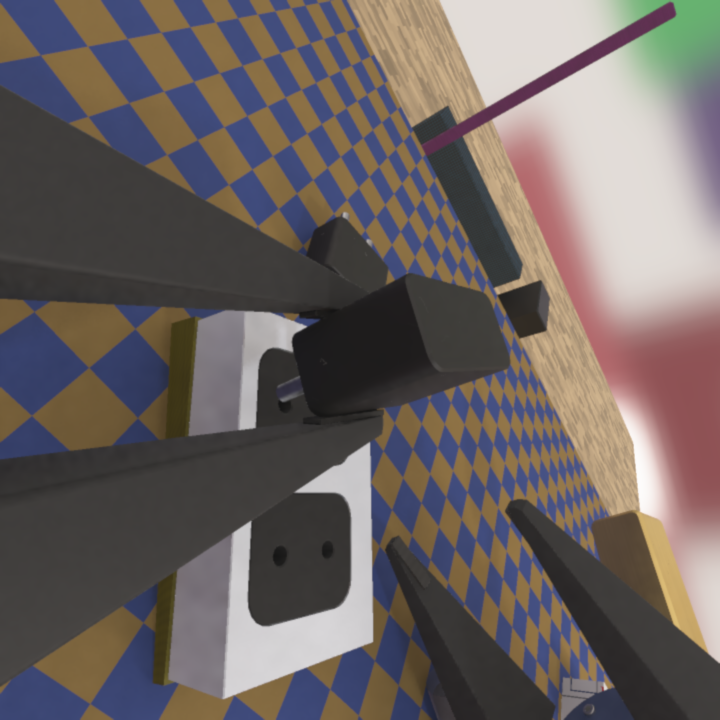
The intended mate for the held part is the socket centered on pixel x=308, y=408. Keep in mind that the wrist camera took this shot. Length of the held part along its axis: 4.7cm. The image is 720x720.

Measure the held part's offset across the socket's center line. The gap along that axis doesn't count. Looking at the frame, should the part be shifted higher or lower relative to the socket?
Lower

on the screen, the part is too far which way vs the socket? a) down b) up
b

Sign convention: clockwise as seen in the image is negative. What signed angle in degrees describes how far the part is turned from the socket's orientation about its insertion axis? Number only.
12

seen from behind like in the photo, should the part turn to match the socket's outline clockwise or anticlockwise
clockwise

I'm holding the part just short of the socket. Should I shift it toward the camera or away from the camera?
I should shift it away from the camera.

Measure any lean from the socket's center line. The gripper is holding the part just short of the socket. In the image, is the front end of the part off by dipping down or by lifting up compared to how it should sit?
down

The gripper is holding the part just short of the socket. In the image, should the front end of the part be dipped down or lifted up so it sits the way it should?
up
